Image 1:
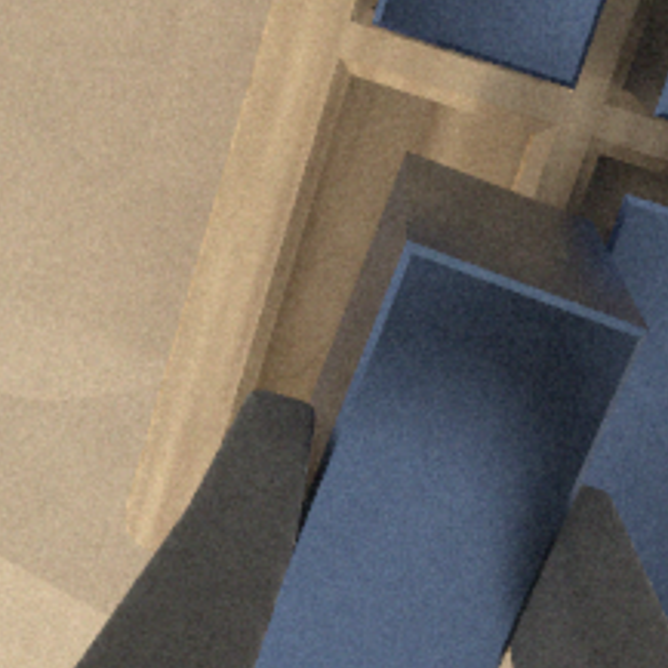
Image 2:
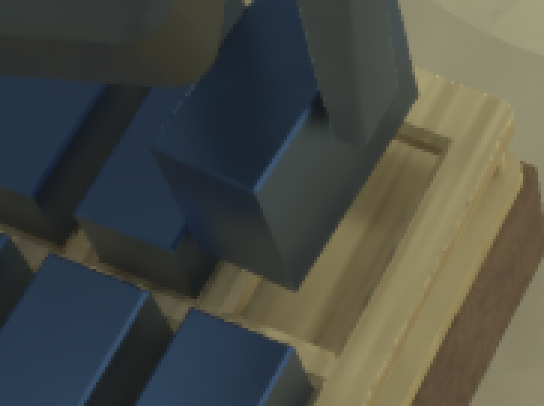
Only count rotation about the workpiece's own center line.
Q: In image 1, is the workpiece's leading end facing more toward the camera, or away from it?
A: Away
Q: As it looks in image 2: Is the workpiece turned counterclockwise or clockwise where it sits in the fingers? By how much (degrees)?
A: Clockwise, 3.3°
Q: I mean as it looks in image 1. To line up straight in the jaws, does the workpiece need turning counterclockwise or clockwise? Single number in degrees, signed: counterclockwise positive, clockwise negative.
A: 3.3
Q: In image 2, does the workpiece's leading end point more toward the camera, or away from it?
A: Away
